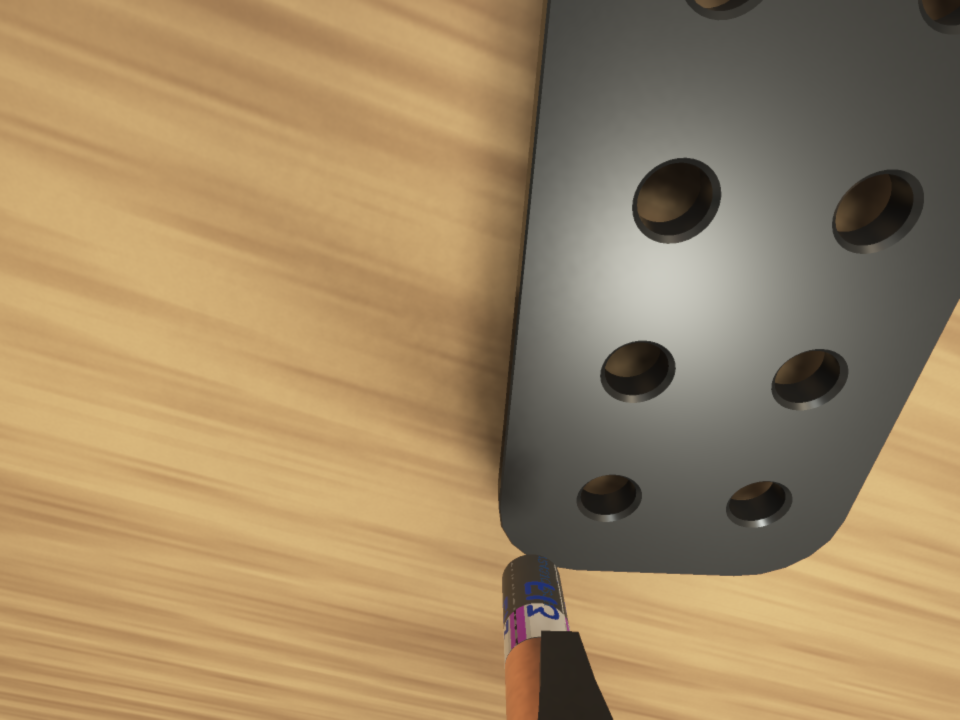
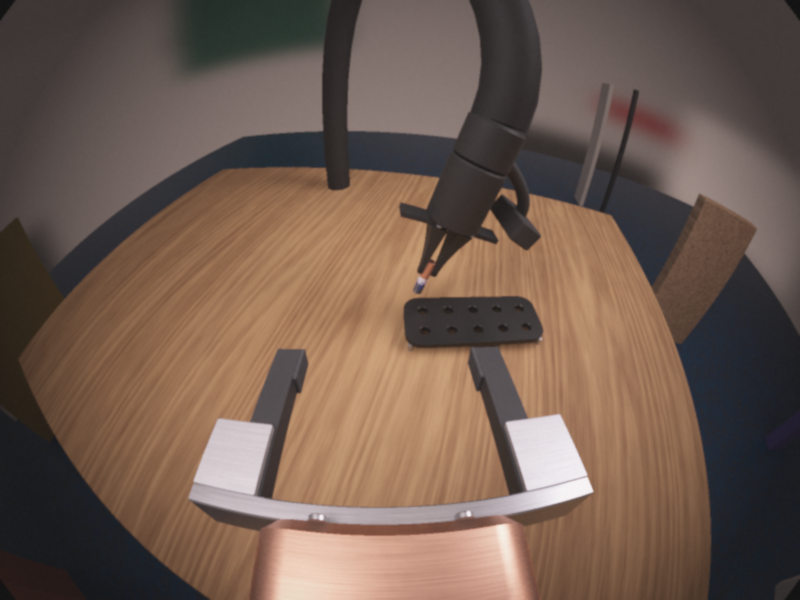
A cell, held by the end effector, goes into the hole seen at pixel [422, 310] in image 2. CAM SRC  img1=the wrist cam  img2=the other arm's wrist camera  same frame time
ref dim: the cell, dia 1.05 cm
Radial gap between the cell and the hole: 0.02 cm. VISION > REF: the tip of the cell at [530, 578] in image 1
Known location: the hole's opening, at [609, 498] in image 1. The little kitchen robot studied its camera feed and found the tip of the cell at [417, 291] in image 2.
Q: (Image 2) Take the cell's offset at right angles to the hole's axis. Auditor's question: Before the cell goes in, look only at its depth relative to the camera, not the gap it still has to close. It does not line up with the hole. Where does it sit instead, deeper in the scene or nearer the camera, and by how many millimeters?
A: Deeper in the scene, 14.9 mm
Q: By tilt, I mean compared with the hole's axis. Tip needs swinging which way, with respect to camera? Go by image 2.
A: Away from the camera.
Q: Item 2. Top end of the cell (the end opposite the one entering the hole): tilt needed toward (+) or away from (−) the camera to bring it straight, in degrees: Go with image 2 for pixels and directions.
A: 4°
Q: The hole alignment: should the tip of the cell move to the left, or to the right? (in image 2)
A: right
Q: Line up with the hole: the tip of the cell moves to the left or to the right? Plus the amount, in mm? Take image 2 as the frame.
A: right, 7.9 mm
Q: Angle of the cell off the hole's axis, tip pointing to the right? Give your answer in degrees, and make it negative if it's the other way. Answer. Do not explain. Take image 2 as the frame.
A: -18
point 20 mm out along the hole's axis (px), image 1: [629, 584]
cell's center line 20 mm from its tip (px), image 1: [539, 657]
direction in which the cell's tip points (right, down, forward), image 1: [0.01, -0.25, 0.97]
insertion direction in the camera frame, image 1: [0.00, -0.54, 0.84]
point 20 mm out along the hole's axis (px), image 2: [423, 297]
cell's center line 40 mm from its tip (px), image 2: [430, 264]
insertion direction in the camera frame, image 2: [-0.01, 0.72, 0.70]
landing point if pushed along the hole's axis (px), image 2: [416, 300]
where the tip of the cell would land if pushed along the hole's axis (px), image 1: [525, 516]
